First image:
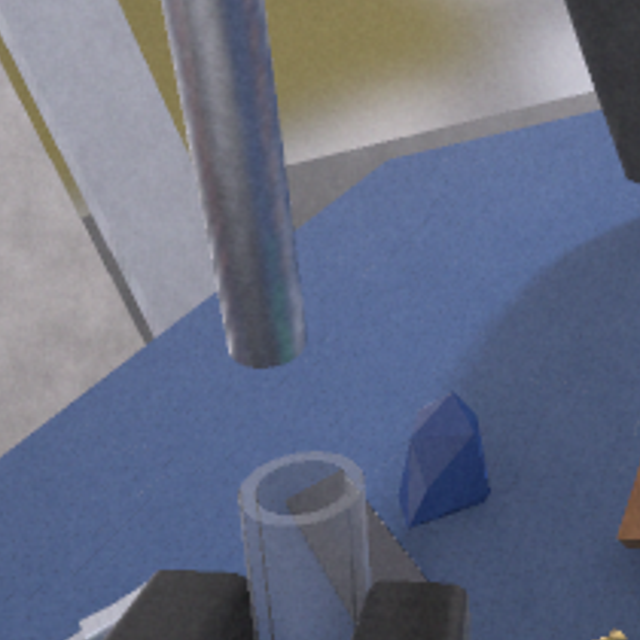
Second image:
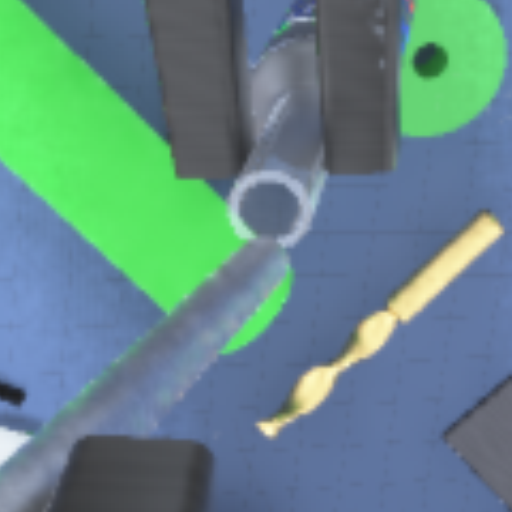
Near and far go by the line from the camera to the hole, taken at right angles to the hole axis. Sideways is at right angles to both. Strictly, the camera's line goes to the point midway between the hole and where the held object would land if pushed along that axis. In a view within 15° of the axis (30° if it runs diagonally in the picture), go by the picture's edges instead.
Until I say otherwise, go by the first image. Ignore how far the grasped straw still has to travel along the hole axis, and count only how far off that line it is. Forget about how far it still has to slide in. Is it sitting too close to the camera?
No

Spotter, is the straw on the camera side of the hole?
No

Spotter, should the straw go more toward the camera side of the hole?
Yes

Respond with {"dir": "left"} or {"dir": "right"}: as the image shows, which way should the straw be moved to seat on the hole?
{"dir": "right"}

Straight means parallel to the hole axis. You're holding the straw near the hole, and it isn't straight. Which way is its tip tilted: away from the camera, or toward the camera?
away

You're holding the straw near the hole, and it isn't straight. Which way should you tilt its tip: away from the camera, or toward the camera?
toward

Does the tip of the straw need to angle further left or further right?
Further left

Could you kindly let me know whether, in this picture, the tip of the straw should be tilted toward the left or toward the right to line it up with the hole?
The tip should be tilted toward the left.
